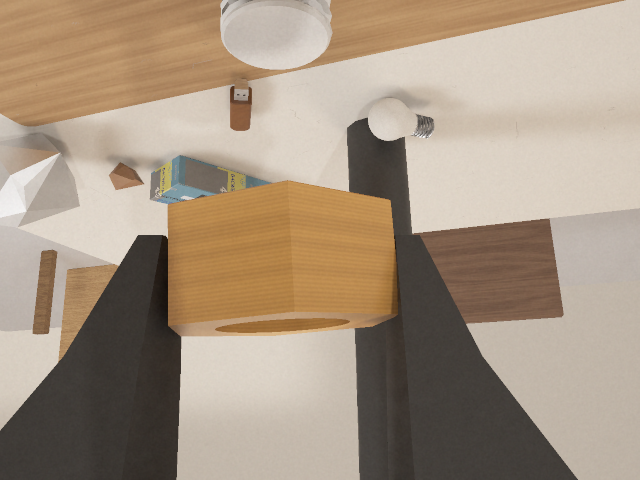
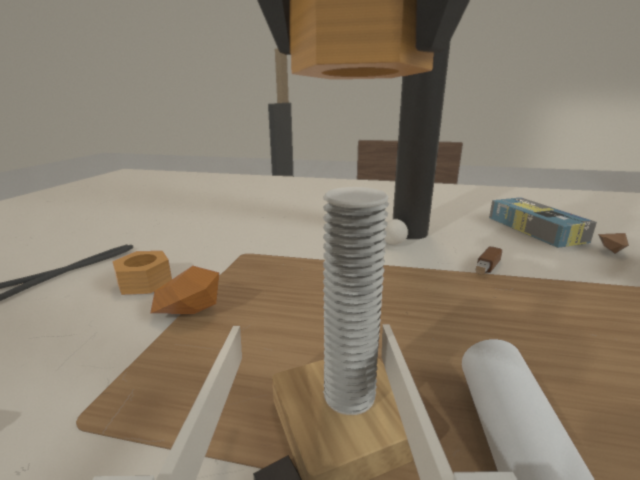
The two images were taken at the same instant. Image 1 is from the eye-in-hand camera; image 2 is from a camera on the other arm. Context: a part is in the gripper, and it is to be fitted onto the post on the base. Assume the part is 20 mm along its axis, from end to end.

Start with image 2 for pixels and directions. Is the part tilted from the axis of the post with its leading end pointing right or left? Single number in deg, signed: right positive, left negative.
0
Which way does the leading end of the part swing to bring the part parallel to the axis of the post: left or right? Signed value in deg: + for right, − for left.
0
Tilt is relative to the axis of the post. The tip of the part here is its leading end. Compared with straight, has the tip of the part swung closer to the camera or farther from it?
closer
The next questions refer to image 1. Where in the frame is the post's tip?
(276,40)
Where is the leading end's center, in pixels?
(277,218)
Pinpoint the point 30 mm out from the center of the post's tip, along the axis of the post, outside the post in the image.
(277,172)
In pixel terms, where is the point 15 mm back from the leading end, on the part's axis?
(281,296)
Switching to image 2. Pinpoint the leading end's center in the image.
(359,72)
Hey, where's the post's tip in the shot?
(356,194)
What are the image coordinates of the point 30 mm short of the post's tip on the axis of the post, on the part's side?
(359,104)
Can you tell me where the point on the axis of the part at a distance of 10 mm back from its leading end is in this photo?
(360,37)
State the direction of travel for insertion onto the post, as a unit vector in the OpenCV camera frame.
[0.01, 0.93, 0.38]
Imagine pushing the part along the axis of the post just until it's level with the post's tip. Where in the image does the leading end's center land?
(355,194)
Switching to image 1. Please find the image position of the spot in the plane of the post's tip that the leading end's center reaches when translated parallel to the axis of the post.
(276,40)
